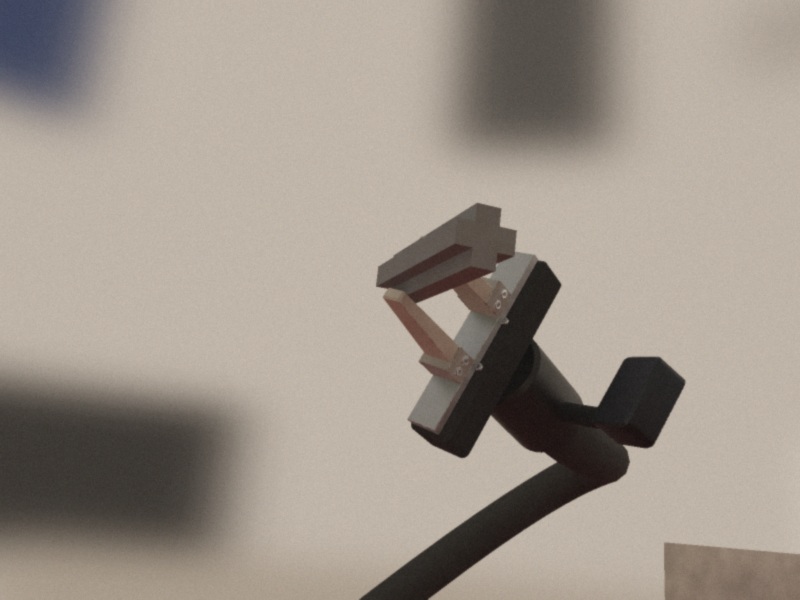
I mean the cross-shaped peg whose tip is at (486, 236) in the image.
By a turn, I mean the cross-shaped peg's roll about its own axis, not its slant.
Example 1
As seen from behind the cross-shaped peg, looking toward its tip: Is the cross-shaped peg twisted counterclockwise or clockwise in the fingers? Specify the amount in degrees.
25 degrees clockwise
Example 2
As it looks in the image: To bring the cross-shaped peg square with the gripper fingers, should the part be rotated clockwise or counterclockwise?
Clockwise
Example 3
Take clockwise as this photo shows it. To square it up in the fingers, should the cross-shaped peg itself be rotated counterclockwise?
No
